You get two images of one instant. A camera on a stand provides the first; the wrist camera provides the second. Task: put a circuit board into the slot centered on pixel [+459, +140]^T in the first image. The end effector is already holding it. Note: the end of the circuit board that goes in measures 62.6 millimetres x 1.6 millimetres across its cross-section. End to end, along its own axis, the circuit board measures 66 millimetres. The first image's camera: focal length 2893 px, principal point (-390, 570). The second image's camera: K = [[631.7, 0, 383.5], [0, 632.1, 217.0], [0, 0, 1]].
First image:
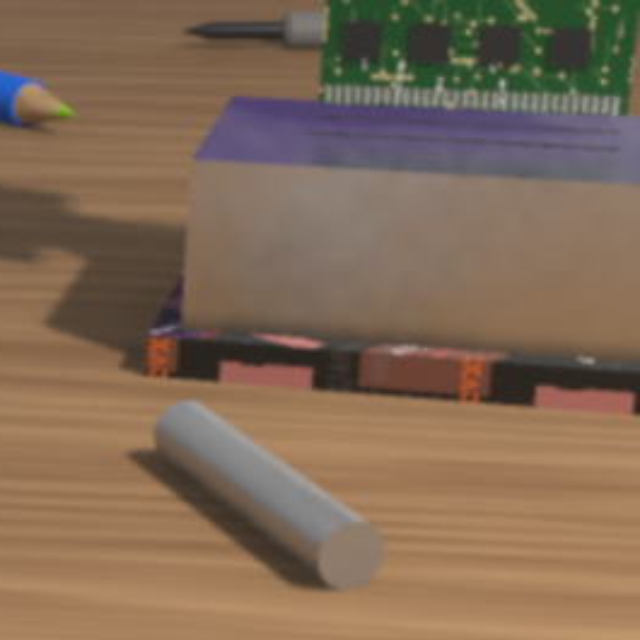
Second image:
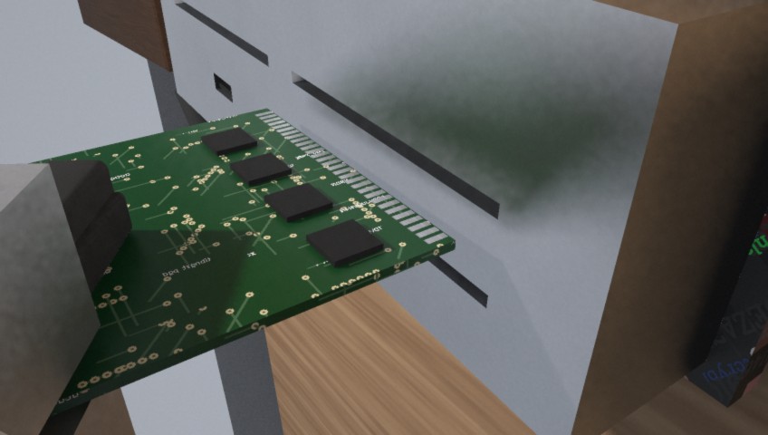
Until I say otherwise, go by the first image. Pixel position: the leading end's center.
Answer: (470, 109)
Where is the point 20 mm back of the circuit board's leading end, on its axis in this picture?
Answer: (479, 13)
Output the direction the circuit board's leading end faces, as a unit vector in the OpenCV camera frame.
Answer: [0.02, 0.93, 0.37]
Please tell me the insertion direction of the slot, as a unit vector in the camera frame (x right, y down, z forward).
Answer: [0.02, 0.93, 0.36]
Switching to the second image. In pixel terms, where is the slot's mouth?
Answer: (375, 130)
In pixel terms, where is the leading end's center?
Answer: (344, 164)
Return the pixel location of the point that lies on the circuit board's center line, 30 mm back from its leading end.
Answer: (179, 213)
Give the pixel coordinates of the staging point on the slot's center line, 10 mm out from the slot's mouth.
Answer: (325, 144)
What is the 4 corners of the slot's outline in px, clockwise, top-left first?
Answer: (291, 70), (499, 203), (497, 219), (292, 82)
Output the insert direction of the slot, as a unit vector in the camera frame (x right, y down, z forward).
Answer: [0.83, -0.30, 0.48]
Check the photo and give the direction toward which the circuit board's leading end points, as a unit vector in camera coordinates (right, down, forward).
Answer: [0.83, -0.29, 0.48]
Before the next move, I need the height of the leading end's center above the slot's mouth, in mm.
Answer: 6 mm
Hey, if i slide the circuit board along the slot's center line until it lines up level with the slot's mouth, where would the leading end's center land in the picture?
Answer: (370, 157)
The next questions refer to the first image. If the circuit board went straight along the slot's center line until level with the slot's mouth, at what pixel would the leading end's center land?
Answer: (468, 135)
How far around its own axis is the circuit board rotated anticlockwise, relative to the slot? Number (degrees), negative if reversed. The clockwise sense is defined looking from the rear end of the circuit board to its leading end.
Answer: 2.0
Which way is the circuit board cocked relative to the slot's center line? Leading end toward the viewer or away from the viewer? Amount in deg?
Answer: Away, 0.4 degrees
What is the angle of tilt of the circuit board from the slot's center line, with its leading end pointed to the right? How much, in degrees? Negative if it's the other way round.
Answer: 0.0
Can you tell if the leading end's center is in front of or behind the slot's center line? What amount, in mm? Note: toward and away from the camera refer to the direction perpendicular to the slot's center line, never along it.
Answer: Behind, 6 mm
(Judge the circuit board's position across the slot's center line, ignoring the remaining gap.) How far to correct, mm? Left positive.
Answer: 2 mm
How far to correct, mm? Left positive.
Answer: 2 mm
